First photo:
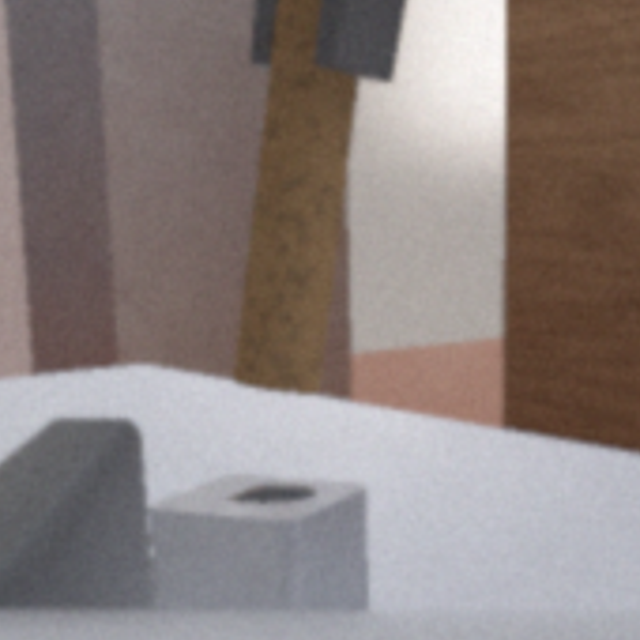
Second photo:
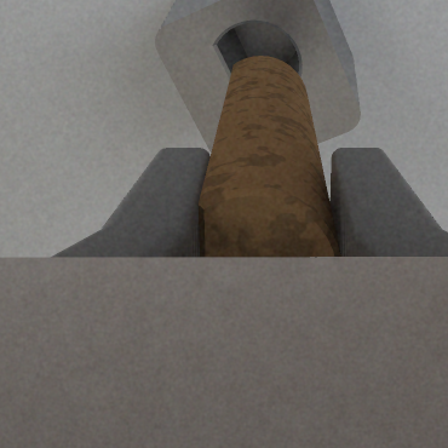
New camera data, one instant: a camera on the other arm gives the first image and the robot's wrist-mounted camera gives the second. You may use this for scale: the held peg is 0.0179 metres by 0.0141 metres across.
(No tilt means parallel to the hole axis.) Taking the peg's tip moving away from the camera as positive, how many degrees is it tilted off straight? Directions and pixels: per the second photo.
9.7°
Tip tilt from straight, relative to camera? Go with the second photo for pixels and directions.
9.7° away from the camera.
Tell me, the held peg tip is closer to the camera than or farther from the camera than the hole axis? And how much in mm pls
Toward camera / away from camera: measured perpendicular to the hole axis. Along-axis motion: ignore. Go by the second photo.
closer, 1.0 mm
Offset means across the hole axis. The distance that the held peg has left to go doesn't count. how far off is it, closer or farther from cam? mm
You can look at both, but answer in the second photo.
closer, 1.0 mm
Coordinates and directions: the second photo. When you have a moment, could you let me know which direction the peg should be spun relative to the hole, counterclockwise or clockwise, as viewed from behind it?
Counterclockwise
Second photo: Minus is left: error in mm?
2.4 mm
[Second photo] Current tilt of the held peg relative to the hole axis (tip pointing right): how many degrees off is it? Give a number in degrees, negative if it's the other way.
-1.0
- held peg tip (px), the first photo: x=275, y=388
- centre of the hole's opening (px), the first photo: x=269, y=493
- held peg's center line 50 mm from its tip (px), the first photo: x=306, y=142
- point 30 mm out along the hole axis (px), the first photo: x=264, y=351
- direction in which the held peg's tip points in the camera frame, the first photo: [-0.15, 0.97, 0.18]
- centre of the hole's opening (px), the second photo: x=255, y=67
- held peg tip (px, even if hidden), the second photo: x=261, y=102
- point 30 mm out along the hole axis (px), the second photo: x=245, y=120
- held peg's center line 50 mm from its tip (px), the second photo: x=257, y=180
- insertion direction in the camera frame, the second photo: [0.05, -0.50, 0.87]
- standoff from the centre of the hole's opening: 22.5 mm
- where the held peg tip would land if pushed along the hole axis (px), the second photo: x=266, y=64
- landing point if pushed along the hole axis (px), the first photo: x=279, y=494
